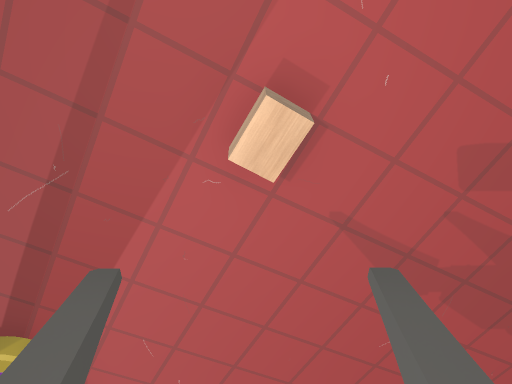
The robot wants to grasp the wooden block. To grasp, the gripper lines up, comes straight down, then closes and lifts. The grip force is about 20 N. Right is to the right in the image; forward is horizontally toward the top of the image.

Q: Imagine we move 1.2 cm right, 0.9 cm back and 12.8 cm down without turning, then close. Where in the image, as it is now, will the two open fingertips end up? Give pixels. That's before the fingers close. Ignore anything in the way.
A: (209, 131) and (323, 132)

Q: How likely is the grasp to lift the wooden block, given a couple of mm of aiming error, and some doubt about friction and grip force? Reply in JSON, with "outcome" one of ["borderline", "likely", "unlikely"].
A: {"outcome": "likely"}
